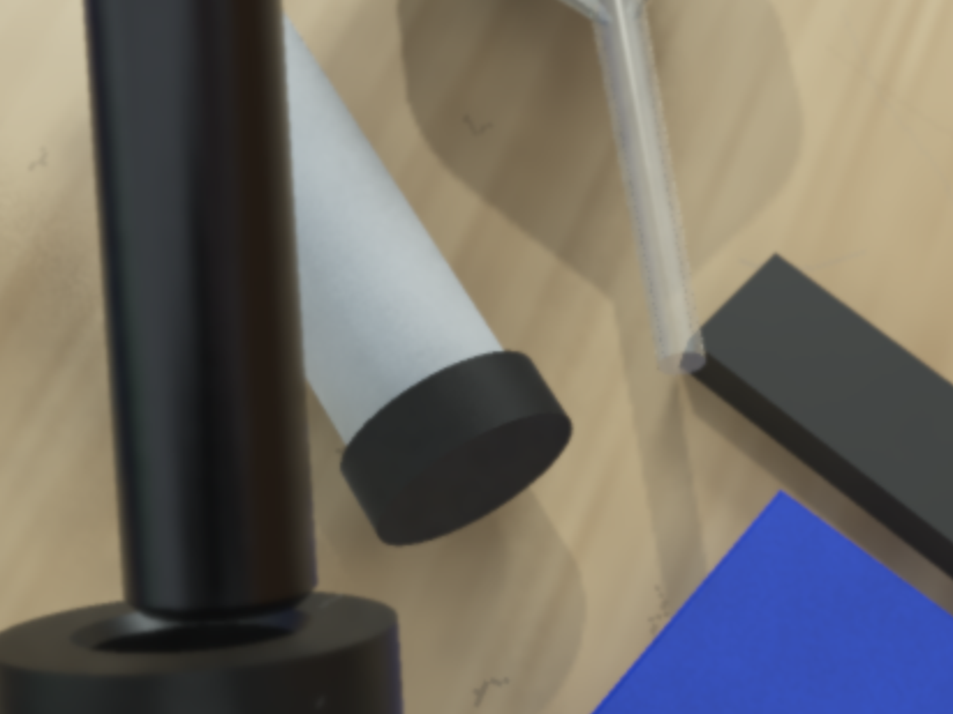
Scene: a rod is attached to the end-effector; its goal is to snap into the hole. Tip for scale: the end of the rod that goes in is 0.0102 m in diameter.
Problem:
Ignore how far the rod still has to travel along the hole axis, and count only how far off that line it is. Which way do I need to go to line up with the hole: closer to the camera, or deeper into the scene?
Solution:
Deeper into the scene.

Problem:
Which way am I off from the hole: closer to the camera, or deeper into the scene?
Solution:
Closer to the camera.

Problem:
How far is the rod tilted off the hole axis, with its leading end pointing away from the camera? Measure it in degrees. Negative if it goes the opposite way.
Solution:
0

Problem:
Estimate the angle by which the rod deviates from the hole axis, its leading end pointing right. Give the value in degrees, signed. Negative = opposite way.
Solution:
0
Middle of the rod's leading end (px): [221, 606]
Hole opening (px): [192, 627]
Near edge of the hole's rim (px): [192, 648]
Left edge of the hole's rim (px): [86, 636]
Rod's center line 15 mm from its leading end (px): [203, 319]
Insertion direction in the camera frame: [0.06, 1.00, 0.07]
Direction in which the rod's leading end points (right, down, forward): [0.06, 1.00, 0.07]
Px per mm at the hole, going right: 18.4
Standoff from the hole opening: 2 mm
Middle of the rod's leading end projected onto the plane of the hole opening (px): [223, 640]
